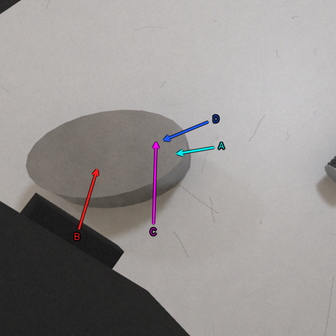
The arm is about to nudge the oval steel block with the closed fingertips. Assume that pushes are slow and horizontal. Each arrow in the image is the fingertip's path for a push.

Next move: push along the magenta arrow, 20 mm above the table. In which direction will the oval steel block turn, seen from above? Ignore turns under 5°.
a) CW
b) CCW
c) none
b

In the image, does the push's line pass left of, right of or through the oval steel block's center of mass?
Right of it

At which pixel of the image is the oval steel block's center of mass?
[114, 161]

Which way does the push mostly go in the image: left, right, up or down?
up

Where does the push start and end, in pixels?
From [153, 223] to [156, 142]
